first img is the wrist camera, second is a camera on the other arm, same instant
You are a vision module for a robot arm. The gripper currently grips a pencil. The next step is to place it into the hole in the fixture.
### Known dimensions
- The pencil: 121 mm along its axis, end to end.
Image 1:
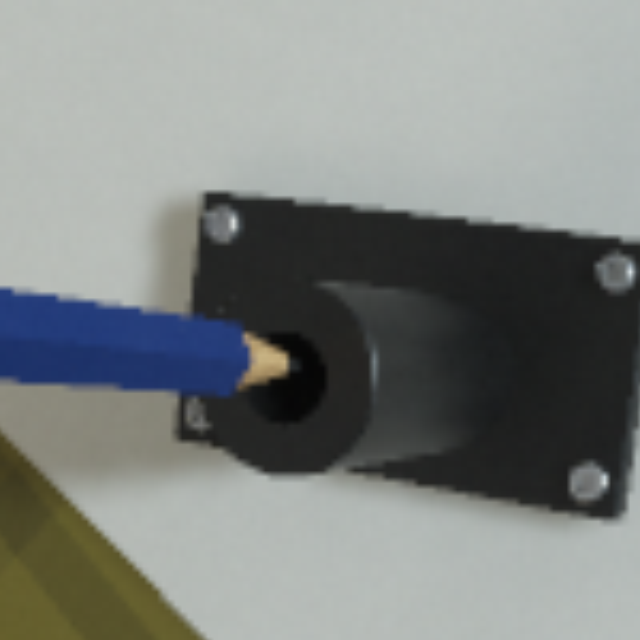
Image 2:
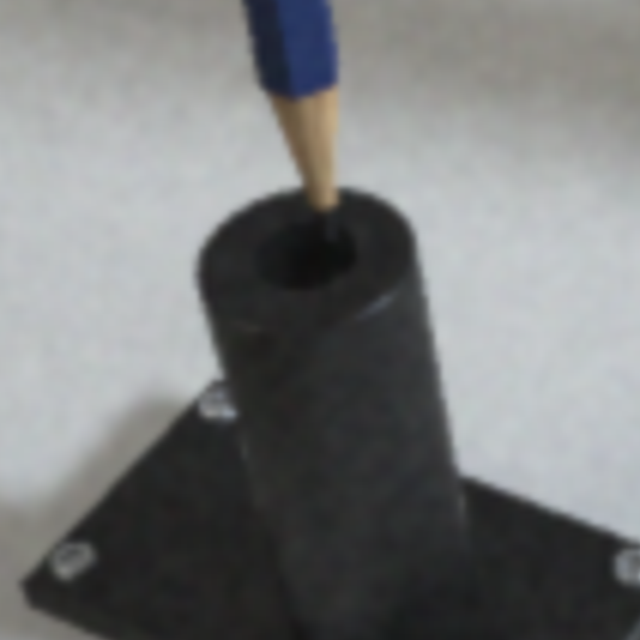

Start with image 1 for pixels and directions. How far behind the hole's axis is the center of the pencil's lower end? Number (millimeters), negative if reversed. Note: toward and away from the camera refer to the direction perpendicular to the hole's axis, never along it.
-3

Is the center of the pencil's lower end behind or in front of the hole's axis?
in front

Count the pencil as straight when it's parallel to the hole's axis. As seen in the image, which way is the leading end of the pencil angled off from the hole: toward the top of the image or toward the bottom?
bottom

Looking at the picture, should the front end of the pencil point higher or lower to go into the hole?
higher

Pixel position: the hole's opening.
x=283, y=377

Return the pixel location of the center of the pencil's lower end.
x=297, y=366

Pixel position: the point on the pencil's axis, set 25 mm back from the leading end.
x=203, y=355

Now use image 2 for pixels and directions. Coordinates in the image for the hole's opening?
x=305, y=255

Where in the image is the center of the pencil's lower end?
x=329, y=240

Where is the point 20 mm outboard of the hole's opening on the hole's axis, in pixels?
x=273, y=114

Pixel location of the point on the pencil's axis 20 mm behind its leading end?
x=302, y=91

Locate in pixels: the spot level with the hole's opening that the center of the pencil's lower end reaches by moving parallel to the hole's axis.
x=332, y=251

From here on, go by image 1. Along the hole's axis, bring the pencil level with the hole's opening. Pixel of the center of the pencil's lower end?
x=302, y=366

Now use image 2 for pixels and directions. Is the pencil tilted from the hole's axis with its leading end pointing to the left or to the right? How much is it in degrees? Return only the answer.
1 deg left
